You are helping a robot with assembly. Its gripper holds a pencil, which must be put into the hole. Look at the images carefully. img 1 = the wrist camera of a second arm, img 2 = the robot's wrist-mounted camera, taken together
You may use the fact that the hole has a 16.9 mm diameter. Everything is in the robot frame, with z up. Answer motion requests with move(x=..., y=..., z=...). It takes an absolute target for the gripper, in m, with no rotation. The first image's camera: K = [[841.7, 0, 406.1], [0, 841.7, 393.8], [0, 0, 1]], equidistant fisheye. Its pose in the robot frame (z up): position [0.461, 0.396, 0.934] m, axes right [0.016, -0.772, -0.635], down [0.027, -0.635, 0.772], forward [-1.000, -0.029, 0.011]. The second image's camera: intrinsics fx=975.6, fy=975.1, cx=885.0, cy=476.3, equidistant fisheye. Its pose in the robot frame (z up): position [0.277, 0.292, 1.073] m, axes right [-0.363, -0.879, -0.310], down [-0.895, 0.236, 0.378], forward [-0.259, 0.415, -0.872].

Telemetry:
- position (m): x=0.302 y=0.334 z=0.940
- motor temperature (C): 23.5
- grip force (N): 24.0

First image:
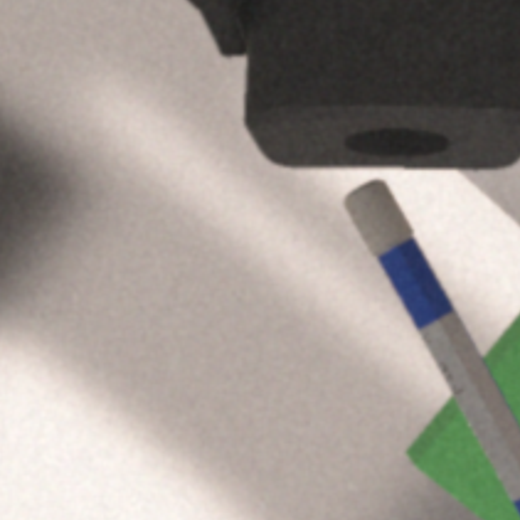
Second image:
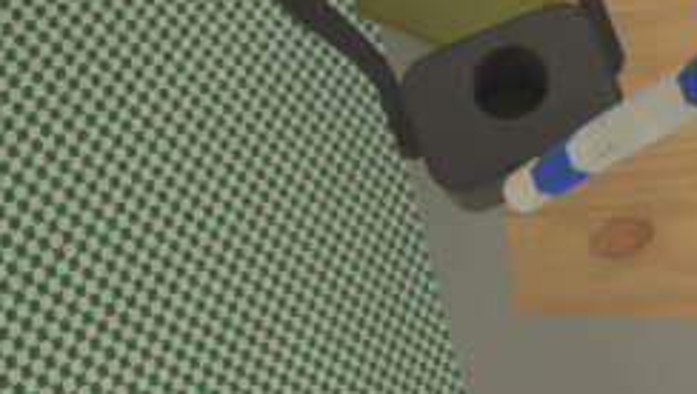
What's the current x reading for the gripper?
0.302
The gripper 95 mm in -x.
move(x=0.207, y=0.334, z=0.940)
